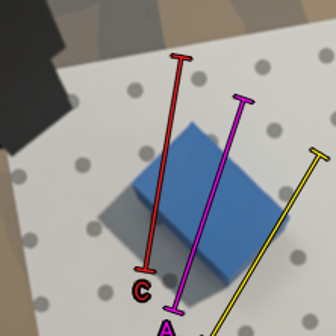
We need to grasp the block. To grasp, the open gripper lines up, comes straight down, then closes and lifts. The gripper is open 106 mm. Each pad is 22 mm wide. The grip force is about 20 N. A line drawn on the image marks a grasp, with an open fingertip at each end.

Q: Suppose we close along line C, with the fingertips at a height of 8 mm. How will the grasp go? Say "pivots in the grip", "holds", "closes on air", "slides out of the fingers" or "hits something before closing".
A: slides out of the fingers
